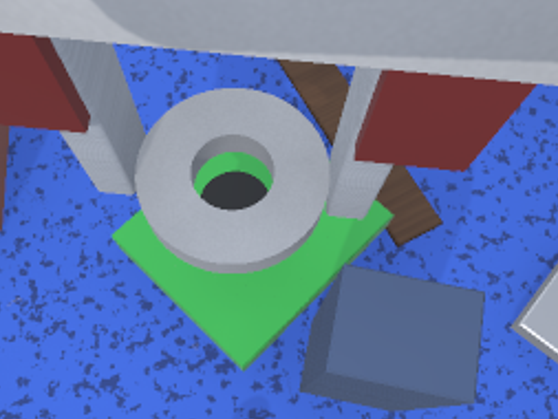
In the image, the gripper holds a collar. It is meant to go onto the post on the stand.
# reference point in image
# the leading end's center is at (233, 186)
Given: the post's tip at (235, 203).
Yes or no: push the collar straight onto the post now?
Yes. It's lined up and straight, so guide it straight on.
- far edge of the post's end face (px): (232, 171)
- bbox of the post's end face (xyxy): [199, 171, 270, 236]
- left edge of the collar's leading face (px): (142, 193)
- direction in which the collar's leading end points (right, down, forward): [0.00, 0.26, 0.97]
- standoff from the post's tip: 9.8 mm
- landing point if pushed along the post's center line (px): (235, 203)
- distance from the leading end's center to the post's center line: 0.1 mm
